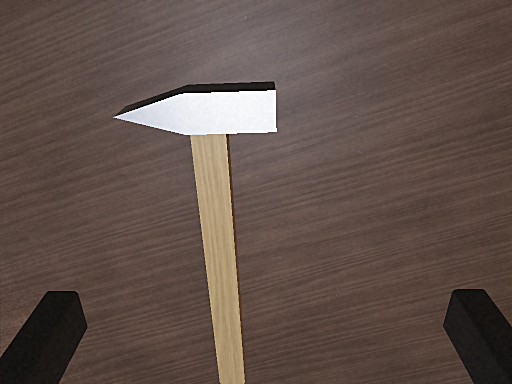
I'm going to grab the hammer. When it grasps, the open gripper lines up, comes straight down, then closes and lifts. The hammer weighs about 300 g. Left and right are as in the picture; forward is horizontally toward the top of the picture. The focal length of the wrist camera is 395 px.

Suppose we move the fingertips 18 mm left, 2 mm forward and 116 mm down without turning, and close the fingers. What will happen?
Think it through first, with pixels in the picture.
Open fingertips: (137, 145) and (319, 143)
Their height above the table: 32 mm
Way in: clear.
Between the pads: nothing. They close 9 mm short of it.
Answer: The fingers miss it, and close on air.

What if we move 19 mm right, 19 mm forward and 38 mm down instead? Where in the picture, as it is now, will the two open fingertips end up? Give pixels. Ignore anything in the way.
(177, 181) and (470, 178)
